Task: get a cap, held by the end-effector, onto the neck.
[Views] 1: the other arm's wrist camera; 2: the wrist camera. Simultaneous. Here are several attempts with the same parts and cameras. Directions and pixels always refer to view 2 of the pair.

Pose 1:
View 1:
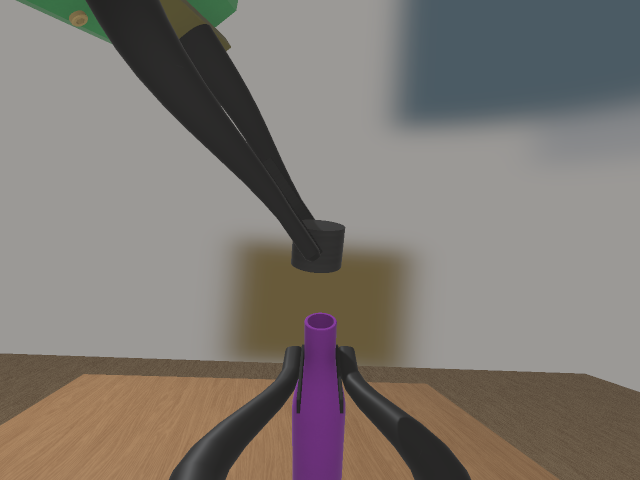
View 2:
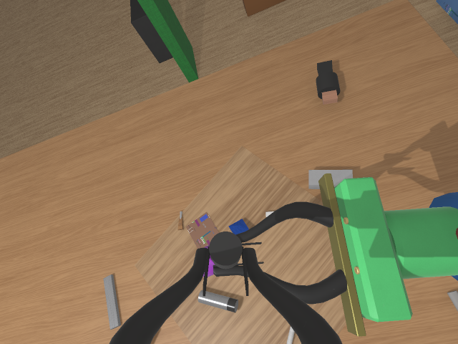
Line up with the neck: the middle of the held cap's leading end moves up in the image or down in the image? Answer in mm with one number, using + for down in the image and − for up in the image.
-2.1
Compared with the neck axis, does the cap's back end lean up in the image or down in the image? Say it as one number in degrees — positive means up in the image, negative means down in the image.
+3.4
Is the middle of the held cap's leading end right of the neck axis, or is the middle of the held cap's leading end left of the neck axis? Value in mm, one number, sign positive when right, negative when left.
+3.2
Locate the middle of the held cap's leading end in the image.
(225, 252)
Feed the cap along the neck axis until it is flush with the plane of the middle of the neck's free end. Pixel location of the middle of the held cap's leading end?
(220, 257)
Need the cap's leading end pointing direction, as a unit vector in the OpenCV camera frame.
[-0.01, 0.44, 0.90]

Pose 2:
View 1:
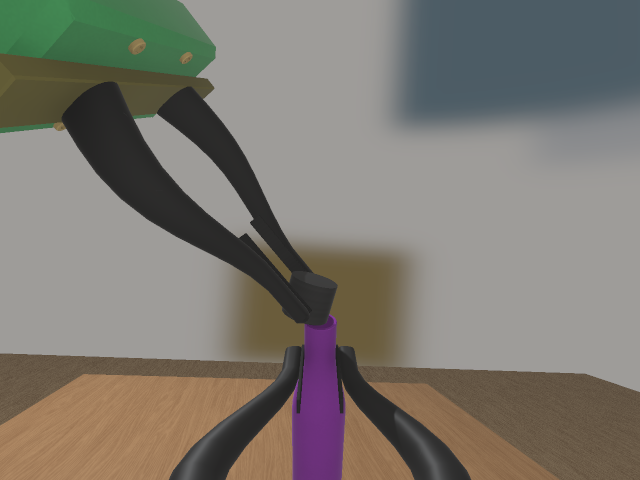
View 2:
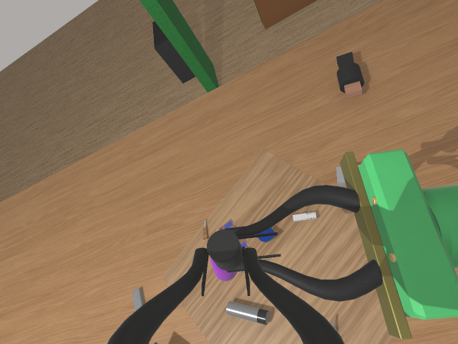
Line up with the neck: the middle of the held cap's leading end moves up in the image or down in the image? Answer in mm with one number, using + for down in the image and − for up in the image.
-6.5
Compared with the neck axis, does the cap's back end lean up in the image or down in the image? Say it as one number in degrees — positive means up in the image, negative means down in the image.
+13.8
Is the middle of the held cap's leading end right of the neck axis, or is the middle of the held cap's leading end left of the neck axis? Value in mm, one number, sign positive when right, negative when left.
+1.9
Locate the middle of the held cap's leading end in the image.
(228, 255)
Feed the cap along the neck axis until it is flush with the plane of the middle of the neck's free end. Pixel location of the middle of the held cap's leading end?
(228, 256)
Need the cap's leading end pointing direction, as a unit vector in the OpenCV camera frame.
[0.22, 0.63, 0.74]

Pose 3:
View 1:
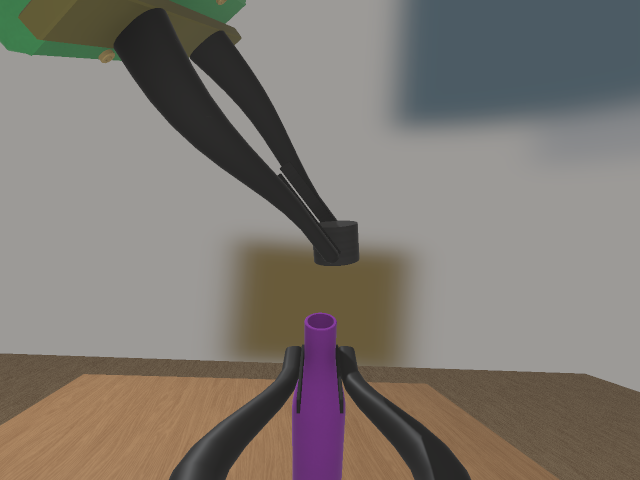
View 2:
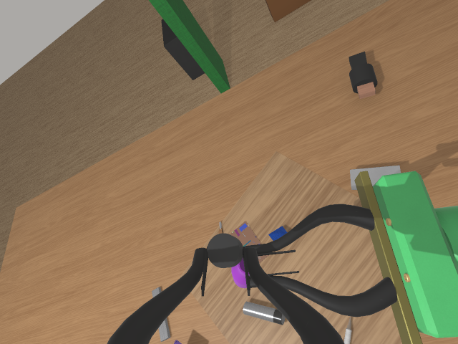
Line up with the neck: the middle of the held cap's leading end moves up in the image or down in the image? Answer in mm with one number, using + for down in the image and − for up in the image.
+5.3
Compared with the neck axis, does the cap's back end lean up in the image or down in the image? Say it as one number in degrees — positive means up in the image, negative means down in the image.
-5.9
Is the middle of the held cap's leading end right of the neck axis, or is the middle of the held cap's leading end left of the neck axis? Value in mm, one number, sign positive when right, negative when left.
-12.1
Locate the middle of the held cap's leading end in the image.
(228, 251)
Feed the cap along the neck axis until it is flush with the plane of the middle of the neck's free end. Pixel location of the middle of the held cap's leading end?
(229, 256)
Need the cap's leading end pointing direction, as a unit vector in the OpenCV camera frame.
[0.21, 0.32, 0.93]

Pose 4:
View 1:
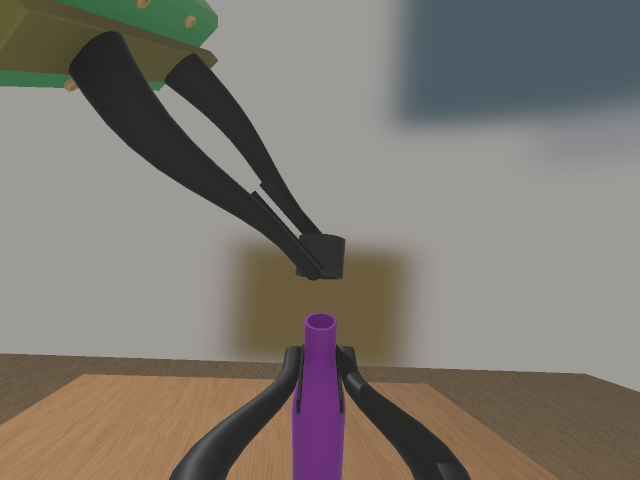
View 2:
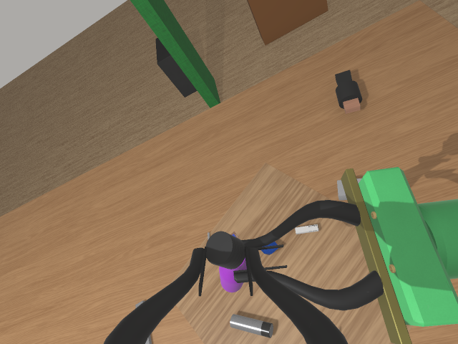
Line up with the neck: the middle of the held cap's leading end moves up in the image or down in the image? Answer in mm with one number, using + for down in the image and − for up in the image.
-1.3
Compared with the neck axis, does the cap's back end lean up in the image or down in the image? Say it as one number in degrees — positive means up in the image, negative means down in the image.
+1.5
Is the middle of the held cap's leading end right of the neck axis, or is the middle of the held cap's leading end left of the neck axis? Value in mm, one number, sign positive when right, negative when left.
-2.3
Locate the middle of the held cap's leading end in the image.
(232, 253)
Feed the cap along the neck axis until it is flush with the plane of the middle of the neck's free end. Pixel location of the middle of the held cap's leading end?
(232, 259)
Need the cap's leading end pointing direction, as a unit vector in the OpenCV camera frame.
[0.54, 0.43, 0.73]

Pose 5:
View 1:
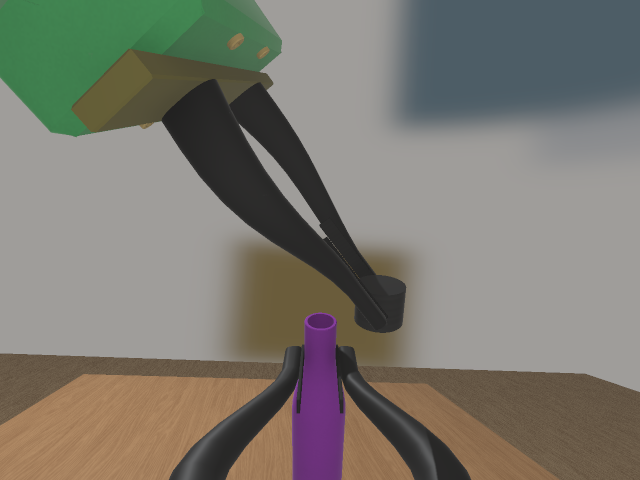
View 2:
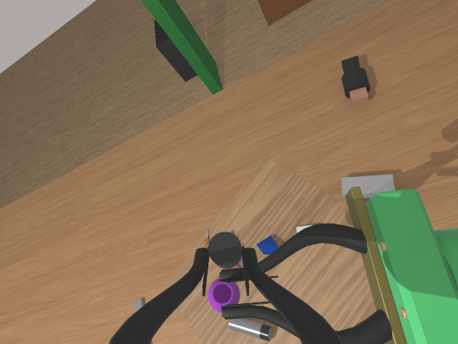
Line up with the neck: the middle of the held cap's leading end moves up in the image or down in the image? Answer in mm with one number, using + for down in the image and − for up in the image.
+22.9
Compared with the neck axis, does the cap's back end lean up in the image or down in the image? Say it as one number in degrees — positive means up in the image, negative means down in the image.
0.0
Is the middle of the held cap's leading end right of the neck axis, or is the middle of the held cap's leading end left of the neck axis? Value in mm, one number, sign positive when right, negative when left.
+2.7
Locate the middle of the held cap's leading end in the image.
(226, 252)
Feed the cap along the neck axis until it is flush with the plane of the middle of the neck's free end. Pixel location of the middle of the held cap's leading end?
(226, 253)
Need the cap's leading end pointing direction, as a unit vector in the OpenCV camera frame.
[0.07, 0.43, 0.90]

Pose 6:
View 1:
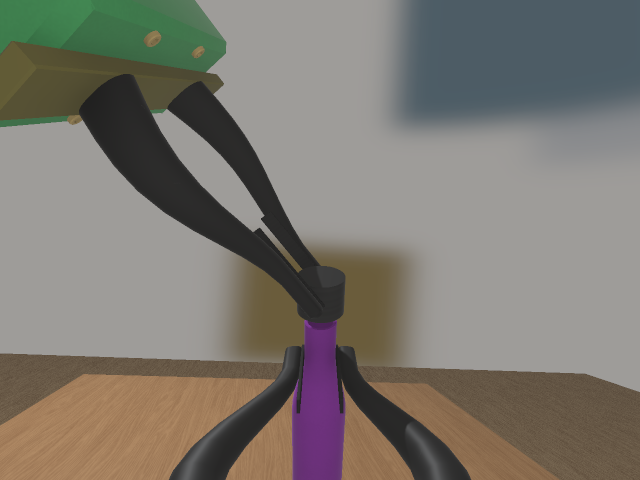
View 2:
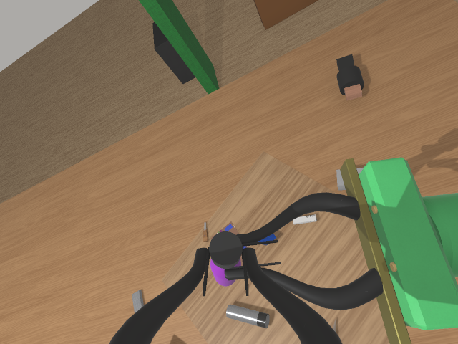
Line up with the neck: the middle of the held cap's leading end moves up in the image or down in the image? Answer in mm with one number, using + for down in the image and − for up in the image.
-0.2
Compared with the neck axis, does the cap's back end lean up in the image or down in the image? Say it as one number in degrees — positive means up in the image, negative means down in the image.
0.0
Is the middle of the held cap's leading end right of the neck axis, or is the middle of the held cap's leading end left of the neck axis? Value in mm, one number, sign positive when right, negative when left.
0.0
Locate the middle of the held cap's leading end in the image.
(225, 252)
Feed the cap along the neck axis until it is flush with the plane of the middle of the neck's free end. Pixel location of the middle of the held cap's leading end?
(225, 254)
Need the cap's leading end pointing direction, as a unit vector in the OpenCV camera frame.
[-0.01, 0.44, 0.90]
